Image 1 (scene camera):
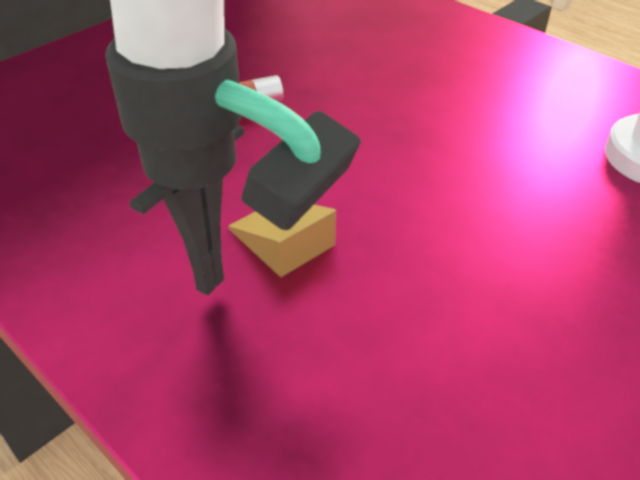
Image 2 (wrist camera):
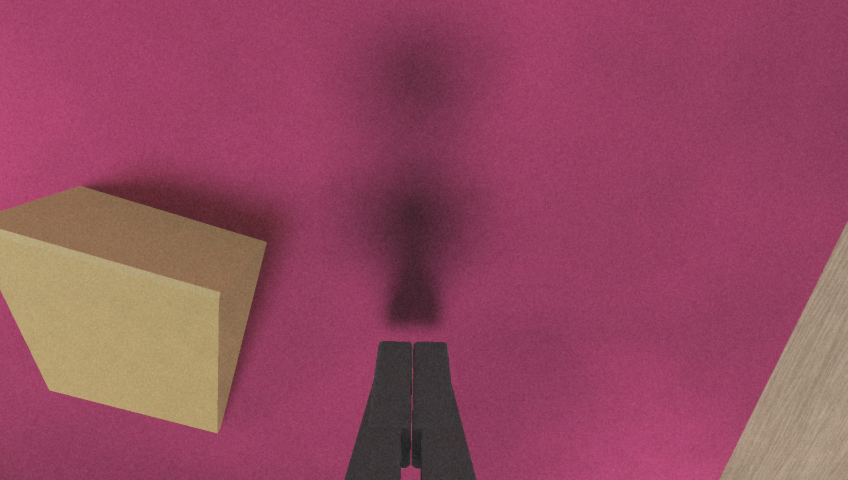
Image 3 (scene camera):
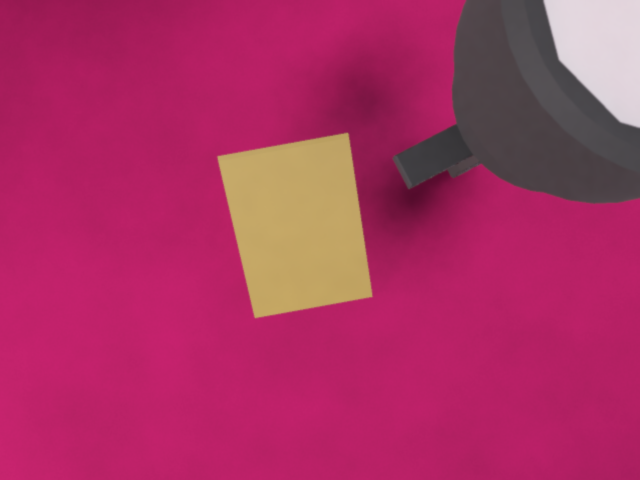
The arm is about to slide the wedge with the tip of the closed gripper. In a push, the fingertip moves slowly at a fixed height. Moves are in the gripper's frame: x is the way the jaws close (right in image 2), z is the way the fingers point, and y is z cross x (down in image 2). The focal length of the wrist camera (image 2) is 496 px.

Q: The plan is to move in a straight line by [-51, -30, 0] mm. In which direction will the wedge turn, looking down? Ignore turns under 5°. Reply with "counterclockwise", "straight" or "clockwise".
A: counterclockwise
